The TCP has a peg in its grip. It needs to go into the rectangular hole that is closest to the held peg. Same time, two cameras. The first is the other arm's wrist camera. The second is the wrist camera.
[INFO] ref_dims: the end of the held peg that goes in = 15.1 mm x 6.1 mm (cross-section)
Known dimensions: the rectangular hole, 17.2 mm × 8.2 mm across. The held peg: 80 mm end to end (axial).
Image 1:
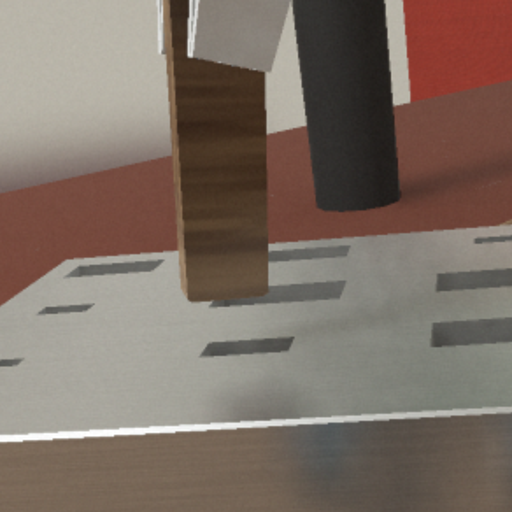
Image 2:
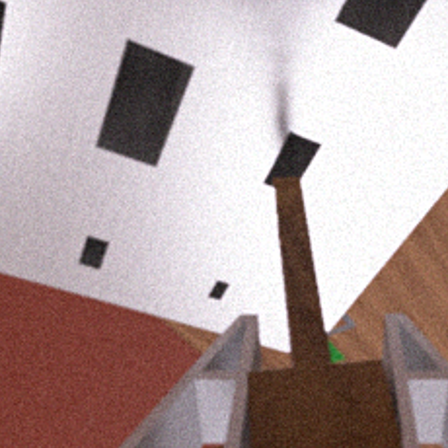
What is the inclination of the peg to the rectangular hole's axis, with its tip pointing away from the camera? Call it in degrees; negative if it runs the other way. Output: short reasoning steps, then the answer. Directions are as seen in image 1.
If it were straight, the peg would be seen about 75° from end-on
It's seen about 70° from end-on
Its tail end leans 75 - 70 = 5° closer to the camera, so its tip points farther from the camera
Answer: 5

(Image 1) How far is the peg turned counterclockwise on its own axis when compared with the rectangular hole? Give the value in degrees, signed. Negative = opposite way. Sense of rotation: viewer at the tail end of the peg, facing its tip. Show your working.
Across its tip, its midline runs from (189, 298) to (259, 292)
Matched to the rectangular hole, that would run from (190, 293) to (259, 298)
So it's rolled about 26° counterclockwise
Answer: 26

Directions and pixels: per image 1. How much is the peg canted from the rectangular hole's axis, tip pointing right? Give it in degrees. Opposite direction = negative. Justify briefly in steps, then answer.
Tip at (225, 295)
30 mm back along its center line: (218, 127)
If it were straight, that would be at (194, 125)
The difference has a component of 22.8 px right
At about 5.91 px/mm, that's 22.8 / 5.91 = 3.9 mm
Its tail end leans asin(3.9 / 30) = 7° that way, so its tip points left
Answer: -7

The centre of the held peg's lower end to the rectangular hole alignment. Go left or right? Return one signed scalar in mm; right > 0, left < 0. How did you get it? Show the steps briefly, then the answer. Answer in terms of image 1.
Tip at (225, 295), rectangular hole at (247, 346)
Gap along the axis ≈ 10.4 mm
Pushed straight in, it lands at (234, 348)
Its miss has a component of 13.2 px left
Scale that way ≈ 5.28 px/mm
Offset = 13.2 / 5.28 = 2.5 mm
Answer: 2.5
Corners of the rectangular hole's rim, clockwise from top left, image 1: (208, 342), (295, 336), (288, 351), (198, 357)
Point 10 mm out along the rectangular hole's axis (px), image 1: (238, 296)
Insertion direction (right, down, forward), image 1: [0.09, 0.89, 0.45]
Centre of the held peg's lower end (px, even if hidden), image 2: (288, 203)
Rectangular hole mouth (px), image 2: (291, 164)
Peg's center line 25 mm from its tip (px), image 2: (298, 278)
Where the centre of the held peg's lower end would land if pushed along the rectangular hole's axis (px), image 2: (289, 172)

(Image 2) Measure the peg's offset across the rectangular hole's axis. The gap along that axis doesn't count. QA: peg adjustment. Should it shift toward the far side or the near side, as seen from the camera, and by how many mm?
Near side, 2.5 mm

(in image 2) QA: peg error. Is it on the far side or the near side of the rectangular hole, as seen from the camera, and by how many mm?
Far side, 2.5 mm

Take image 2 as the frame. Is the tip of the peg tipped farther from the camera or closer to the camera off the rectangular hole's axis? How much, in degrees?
7 degrees farther

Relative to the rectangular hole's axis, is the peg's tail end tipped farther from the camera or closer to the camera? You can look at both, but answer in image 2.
Closer
